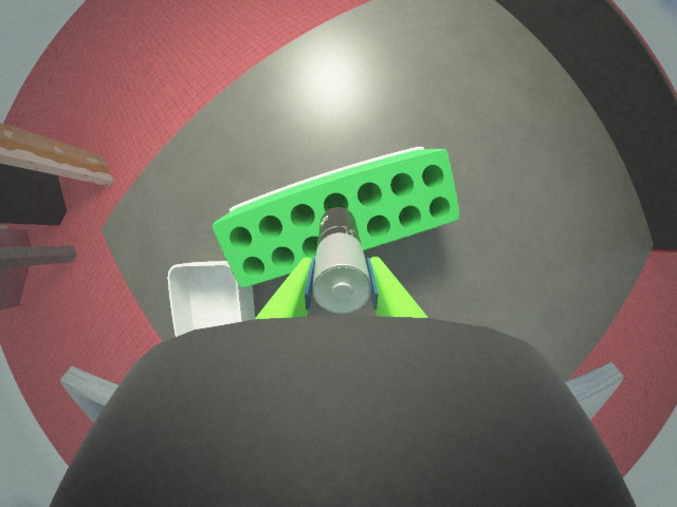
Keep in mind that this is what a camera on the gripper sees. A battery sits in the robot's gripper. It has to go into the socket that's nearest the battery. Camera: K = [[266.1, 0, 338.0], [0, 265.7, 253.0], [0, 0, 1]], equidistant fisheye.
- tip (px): [337, 224]
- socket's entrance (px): [336, 205]
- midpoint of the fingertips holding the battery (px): [341, 264]
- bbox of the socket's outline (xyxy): [323, 192, 348, 217]
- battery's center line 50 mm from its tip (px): [340, 264]
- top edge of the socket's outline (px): [336, 192]
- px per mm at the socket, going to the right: 1.2
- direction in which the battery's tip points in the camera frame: [-0.02, -0.43, 0.90]
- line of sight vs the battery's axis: 19.5°
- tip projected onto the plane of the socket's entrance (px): [332, 202]
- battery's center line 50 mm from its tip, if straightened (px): [345, 254]

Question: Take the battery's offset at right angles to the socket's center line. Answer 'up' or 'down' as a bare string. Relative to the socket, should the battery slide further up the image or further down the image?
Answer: down

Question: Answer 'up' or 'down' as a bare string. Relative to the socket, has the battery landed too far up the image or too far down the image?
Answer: up

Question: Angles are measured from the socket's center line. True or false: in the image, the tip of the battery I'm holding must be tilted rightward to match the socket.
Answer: False

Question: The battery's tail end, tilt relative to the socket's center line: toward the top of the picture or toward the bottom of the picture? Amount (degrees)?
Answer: down, 5.1°

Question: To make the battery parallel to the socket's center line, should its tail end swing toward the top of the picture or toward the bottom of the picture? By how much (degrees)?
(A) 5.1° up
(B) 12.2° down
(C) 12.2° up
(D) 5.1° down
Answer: A

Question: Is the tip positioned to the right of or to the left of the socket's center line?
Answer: left
